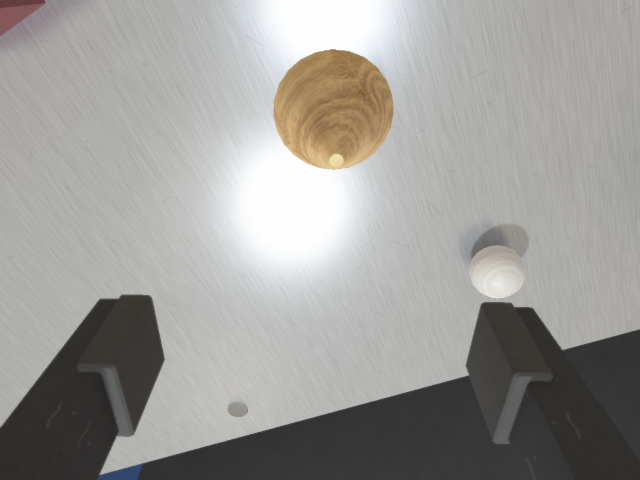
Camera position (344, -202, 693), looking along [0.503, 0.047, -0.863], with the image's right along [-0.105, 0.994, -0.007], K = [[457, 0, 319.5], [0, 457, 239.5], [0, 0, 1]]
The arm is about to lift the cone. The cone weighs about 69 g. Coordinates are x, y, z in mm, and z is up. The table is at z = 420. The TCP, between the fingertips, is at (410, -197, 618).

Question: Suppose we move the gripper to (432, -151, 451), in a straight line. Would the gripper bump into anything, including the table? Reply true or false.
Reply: true

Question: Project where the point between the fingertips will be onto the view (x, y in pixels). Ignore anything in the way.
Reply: (398, 164)

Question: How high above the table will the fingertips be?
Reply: 31 mm
